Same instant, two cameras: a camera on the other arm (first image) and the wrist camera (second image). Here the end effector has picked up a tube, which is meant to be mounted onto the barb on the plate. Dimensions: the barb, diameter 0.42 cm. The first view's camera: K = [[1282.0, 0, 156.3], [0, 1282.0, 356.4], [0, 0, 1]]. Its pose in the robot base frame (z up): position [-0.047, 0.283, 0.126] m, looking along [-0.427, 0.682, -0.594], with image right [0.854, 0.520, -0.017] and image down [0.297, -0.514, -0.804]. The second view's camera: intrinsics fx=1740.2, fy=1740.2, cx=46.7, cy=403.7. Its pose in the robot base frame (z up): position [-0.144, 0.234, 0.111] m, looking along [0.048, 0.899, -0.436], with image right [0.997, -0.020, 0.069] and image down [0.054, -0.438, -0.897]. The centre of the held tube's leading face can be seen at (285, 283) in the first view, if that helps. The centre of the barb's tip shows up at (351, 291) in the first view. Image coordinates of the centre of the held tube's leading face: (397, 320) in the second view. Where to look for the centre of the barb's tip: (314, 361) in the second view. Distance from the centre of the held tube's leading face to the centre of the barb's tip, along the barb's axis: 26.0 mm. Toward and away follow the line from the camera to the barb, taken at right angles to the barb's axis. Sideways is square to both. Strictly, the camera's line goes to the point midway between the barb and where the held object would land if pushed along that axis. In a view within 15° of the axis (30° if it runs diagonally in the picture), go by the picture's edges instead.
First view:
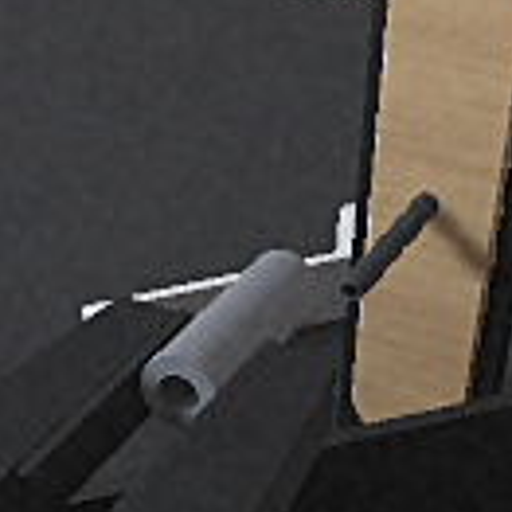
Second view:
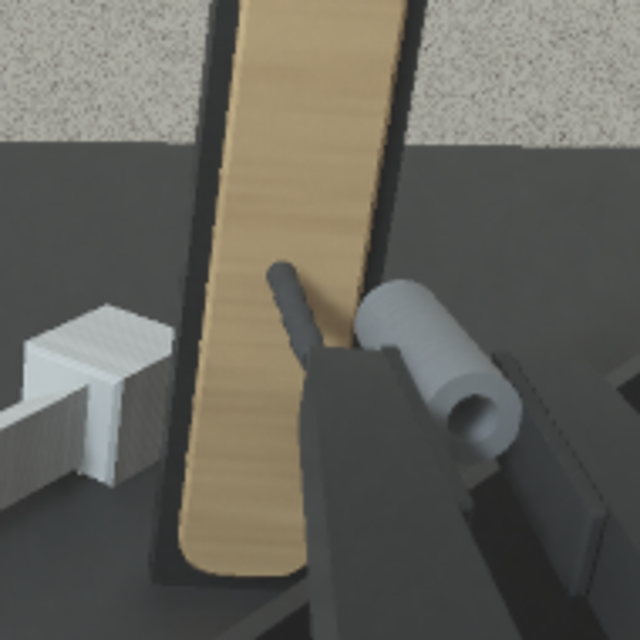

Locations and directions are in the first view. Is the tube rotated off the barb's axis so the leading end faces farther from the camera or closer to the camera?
Farther

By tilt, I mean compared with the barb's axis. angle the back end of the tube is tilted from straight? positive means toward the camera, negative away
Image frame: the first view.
+5°

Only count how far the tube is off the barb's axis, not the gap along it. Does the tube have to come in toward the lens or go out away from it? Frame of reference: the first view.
out

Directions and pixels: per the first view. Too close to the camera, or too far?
Too close.
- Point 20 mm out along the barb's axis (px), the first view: (286, 365)
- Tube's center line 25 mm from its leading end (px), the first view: (186, 386)
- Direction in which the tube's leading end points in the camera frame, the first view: [0.48, -0.46, 0.74]
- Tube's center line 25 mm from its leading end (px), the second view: (467, 411)
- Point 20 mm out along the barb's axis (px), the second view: (343, 437)
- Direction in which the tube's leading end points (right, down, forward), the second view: [-0.07, -0.37, 0.93]
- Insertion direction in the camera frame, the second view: [-0.02, -0.44, 0.90]
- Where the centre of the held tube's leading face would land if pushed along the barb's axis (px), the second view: (352, 231)
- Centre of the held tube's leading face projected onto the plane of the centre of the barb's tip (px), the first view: (375, 189)
